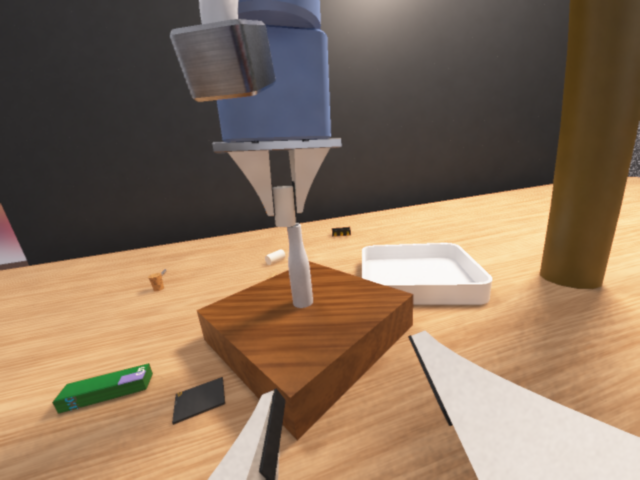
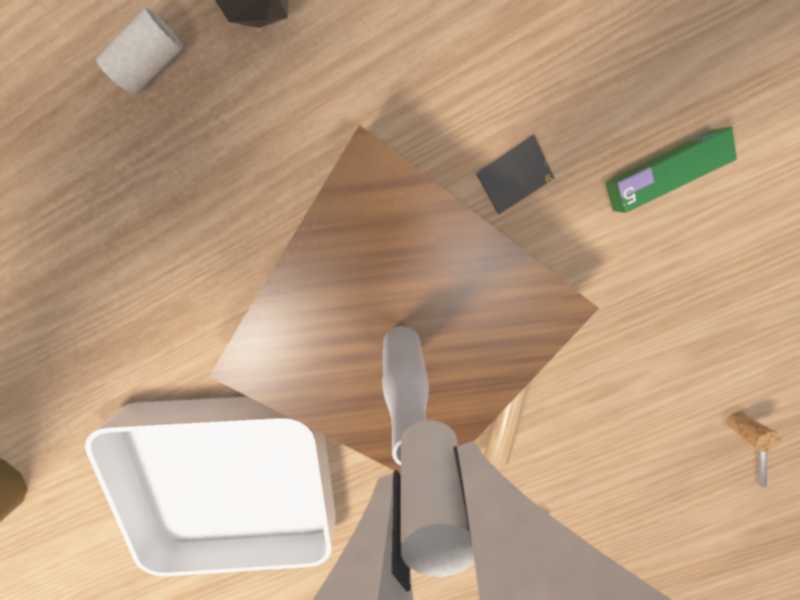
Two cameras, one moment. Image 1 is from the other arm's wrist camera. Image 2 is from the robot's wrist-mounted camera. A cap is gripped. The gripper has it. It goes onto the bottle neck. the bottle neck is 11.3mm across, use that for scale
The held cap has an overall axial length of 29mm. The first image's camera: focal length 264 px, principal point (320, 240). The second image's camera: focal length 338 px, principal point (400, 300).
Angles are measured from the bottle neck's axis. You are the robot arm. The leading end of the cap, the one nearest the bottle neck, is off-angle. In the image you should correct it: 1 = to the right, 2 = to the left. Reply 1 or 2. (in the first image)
1
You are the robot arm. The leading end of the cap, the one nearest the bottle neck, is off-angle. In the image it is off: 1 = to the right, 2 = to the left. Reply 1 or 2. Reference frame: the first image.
2
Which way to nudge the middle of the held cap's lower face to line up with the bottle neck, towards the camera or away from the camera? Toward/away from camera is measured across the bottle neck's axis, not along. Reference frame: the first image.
away
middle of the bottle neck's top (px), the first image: (293, 225)
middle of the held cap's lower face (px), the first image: (285, 225)
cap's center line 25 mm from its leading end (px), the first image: (282, 192)
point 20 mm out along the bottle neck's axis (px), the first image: (290, 200)
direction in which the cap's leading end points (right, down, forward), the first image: [0.05, 0.95, 0.30]
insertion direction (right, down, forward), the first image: [0.09, 0.95, 0.30]
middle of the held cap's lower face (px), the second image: (428, 442)
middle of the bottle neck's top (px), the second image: (411, 453)
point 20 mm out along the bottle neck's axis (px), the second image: (417, 517)
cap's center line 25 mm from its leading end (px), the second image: (438, 530)
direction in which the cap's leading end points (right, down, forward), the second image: [0.00, -0.35, 0.94]
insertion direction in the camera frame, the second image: [-0.04, -0.34, 0.94]
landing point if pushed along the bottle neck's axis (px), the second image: (427, 437)
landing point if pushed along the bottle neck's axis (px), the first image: (286, 227)
